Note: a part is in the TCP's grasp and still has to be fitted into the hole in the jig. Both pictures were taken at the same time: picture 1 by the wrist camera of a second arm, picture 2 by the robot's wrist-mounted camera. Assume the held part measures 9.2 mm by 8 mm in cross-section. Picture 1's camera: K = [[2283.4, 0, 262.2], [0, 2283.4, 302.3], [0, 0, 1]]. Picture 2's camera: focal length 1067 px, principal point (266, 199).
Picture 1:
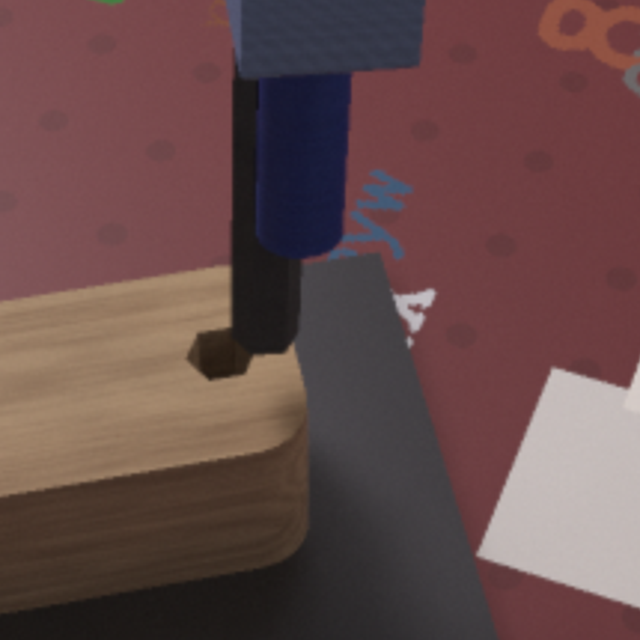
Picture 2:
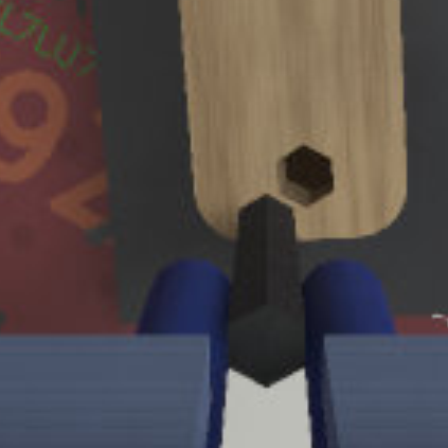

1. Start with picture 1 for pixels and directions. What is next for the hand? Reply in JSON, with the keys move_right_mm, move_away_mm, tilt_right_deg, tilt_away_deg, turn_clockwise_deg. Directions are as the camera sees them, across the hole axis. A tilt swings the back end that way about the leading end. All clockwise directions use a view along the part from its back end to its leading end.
{"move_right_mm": -6.0, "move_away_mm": 4.4, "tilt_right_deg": -2, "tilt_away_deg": -6, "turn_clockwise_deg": -4}
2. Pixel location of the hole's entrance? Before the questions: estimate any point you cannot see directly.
(221, 353)
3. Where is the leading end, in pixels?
(264, 333)
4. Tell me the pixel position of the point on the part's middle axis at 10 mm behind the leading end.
(266, 278)
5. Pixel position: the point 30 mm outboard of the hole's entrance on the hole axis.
(212, 206)
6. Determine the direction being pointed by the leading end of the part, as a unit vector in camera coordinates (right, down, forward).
[-0.02, 0.72, 0.69]
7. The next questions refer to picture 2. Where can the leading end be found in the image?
(266, 223)
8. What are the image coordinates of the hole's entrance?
(304, 176)
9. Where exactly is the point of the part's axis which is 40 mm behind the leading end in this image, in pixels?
(266, 318)
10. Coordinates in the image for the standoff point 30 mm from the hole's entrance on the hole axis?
(288, 215)
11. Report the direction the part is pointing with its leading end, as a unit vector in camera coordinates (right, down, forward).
[0.00, -0.24, 0.97]
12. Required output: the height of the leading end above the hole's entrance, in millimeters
9.4 mm
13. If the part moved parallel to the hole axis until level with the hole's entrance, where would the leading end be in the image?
(272, 211)
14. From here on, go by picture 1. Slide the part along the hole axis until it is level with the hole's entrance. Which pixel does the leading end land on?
(266, 377)
